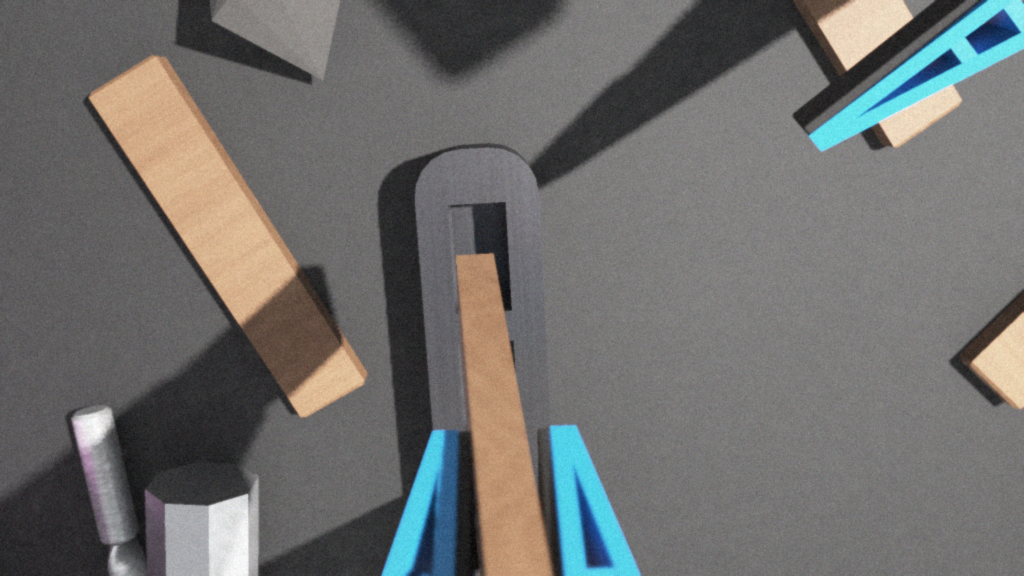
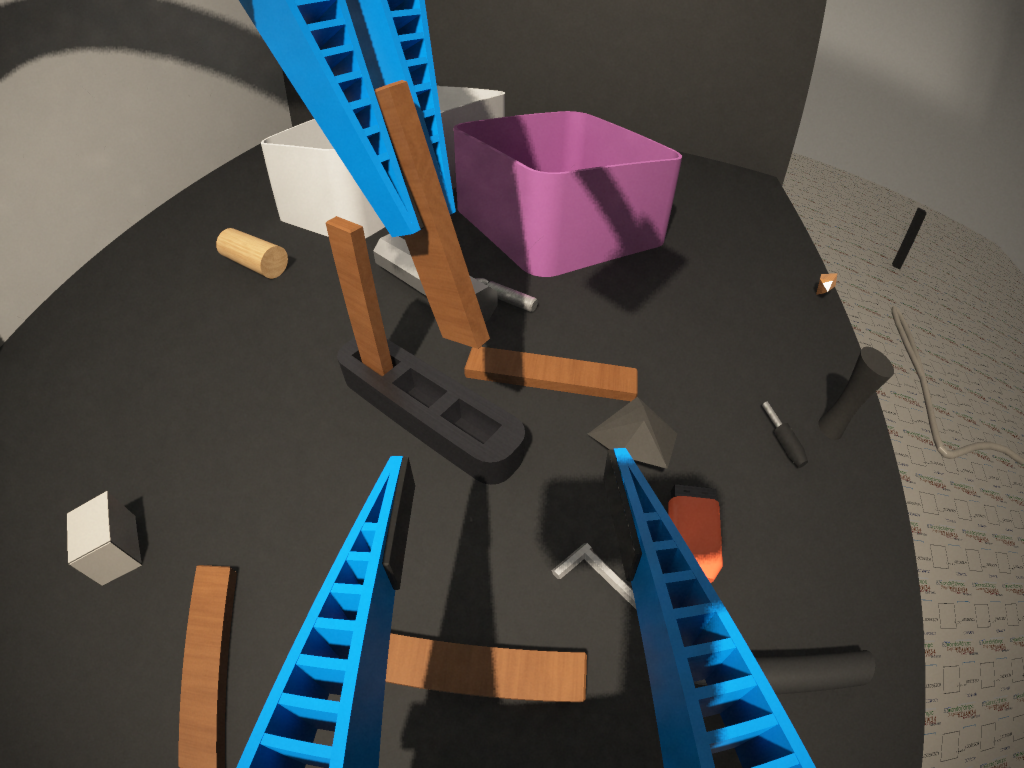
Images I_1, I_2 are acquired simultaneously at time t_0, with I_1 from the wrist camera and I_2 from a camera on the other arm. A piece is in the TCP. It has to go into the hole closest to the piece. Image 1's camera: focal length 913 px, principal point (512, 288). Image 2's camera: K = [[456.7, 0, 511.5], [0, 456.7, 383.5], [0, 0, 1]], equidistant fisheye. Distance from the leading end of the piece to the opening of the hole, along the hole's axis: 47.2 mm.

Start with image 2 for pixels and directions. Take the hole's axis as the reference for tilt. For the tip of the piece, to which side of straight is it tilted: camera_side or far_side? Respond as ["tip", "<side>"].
["tip", "camera_side"]
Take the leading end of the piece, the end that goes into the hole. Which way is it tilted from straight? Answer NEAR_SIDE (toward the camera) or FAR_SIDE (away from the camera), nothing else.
NEAR_SIDE
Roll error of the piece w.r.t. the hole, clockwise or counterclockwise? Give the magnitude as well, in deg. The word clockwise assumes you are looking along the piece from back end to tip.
Clockwise, 1°
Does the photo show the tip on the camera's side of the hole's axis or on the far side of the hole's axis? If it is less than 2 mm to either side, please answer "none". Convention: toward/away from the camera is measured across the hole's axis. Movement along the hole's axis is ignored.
none
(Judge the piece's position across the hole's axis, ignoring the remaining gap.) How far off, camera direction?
0.9 mm too close to the camera.
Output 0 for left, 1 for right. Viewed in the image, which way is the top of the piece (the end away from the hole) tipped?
0
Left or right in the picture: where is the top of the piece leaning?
Left
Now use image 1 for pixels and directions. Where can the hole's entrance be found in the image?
(480, 258)
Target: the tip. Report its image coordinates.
(476, 300)
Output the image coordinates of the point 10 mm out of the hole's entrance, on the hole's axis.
(479, 267)
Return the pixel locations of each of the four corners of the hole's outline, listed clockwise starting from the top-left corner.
(447, 205), (505, 201), (512, 310), (455, 314)
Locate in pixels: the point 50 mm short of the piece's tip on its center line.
(500, 487)
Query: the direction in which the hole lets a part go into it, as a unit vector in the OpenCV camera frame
[-0.02, -0.21, 0.98]
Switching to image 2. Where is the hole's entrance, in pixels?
(470, 420)
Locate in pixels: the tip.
(466, 339)
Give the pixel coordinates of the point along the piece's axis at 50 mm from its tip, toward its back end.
(420, 210)
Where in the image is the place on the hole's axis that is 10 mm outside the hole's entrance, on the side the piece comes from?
(469, 405)
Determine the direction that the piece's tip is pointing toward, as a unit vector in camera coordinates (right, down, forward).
[0.23, 0.74, 0.64]
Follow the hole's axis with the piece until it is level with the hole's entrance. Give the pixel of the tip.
(472, 421)
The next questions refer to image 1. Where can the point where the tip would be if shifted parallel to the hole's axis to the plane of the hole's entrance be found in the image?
(479, 253)
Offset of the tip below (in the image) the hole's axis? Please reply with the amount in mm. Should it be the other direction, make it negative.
-1.2
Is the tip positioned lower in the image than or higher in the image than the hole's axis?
Higher
